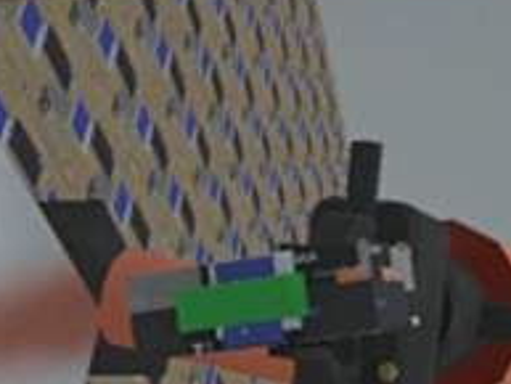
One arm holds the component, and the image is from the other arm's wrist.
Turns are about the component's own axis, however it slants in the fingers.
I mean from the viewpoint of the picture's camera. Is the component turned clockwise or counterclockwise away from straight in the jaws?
counterclockwise
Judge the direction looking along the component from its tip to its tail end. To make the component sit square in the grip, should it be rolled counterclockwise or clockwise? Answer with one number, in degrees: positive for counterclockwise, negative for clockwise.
-13
